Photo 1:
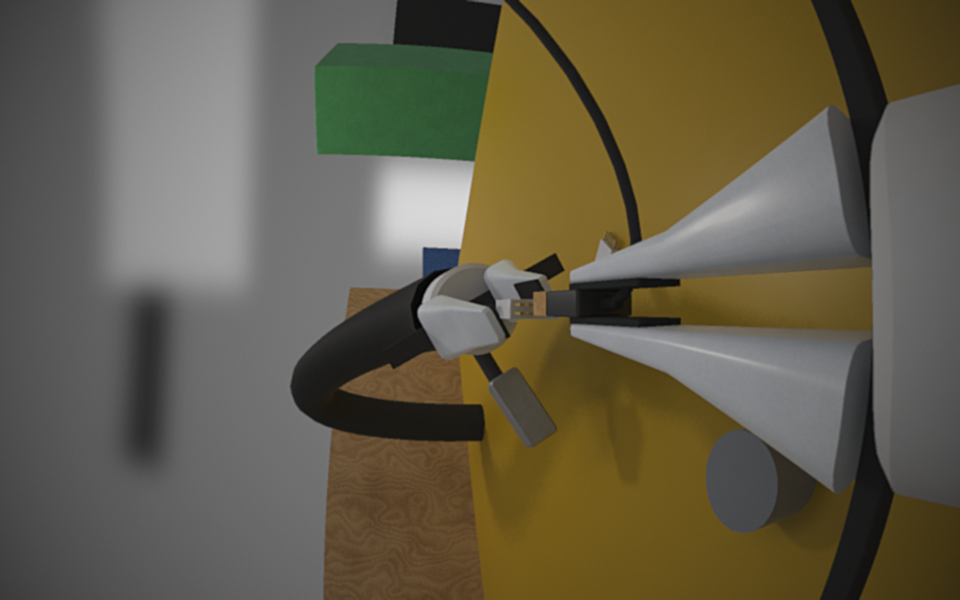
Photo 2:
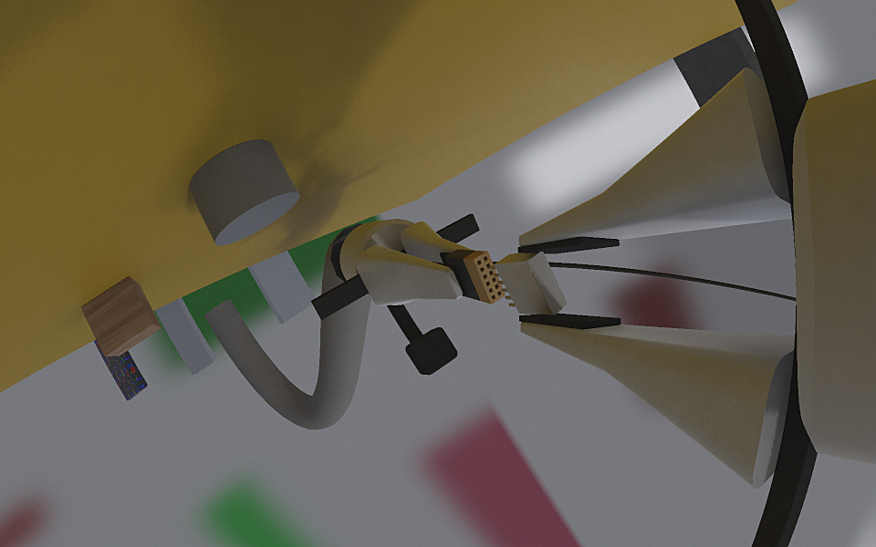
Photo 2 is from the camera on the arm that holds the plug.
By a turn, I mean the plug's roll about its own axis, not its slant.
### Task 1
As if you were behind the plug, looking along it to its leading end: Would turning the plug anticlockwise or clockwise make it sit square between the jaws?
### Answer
clockwise
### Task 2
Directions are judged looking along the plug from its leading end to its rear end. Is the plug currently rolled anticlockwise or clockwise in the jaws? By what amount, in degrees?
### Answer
30° clockwise
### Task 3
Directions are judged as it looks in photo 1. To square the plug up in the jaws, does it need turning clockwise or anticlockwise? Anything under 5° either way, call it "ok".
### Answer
anticlockwise
